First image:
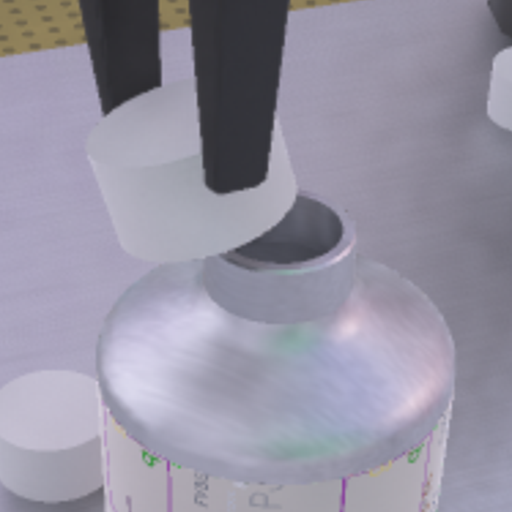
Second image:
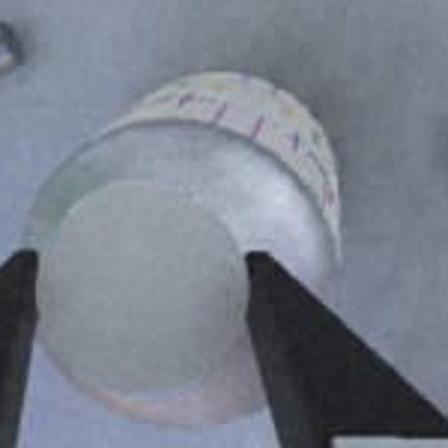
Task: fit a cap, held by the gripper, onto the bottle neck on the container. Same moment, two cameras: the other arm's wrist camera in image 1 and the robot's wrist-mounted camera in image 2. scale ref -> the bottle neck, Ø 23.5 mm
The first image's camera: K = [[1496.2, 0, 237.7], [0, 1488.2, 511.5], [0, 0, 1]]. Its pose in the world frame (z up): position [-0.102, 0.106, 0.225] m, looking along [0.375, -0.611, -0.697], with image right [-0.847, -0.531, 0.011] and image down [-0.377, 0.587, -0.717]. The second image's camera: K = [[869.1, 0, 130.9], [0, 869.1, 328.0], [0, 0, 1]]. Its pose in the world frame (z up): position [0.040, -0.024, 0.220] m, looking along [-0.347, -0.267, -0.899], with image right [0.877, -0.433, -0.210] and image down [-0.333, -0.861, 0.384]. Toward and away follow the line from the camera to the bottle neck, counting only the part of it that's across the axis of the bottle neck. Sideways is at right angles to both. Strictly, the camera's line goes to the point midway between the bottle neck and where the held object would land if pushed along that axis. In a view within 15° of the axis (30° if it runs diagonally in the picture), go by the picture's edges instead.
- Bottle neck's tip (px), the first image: (280, 227)
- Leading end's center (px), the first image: (207, 213)
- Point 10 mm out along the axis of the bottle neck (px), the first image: (282, 170)
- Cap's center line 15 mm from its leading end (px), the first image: (177, 120)
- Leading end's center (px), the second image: (139, 274)
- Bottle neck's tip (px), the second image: (146, 337)
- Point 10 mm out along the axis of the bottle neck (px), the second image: (133, 364)
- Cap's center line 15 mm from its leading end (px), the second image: (142, 292)
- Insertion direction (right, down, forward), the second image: [0.21, -0.38, 0.90]
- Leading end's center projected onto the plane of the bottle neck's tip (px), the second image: (148, 260)
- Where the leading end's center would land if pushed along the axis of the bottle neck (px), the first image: (207, 251)
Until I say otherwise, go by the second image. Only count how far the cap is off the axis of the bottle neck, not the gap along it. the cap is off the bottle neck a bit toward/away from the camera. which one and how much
toward, 11.5 mm
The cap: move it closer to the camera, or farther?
Farther
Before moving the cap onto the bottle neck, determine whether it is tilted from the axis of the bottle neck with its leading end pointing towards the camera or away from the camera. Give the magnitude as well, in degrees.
Away, 16 deg
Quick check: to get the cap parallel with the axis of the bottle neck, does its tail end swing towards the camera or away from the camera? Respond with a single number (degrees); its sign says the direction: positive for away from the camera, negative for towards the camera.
16
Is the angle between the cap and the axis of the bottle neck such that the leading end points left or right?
Left
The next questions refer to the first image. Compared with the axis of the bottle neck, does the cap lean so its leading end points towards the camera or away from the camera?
Towards
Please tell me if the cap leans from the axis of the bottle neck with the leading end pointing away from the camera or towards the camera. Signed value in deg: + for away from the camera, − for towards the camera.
-5
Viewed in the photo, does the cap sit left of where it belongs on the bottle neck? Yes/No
Yes
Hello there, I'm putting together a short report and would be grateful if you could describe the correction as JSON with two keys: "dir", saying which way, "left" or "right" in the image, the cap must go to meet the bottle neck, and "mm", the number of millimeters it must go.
{"dir": "right", "mm": 10.9}
